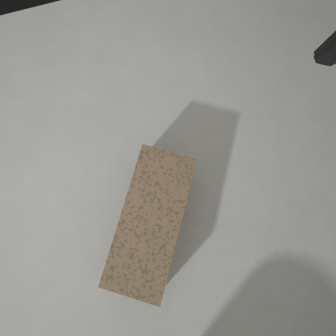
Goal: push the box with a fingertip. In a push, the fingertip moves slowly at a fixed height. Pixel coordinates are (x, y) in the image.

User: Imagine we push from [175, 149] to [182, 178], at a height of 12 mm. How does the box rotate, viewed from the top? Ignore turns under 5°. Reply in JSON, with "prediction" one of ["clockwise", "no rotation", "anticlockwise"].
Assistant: {"prediction": "clockwise"}
